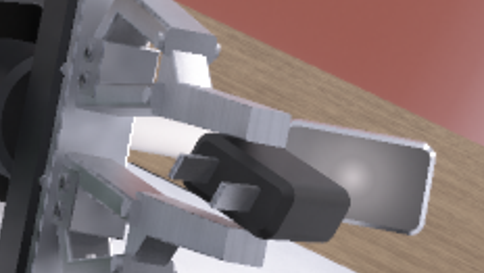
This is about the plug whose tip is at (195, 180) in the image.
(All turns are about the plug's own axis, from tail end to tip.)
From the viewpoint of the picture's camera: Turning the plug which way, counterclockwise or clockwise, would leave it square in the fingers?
counterclockwise
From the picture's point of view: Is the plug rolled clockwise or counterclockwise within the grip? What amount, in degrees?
clockwise, 19.8 deg
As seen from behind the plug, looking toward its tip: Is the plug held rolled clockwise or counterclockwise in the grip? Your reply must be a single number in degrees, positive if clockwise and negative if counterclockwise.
-19.8
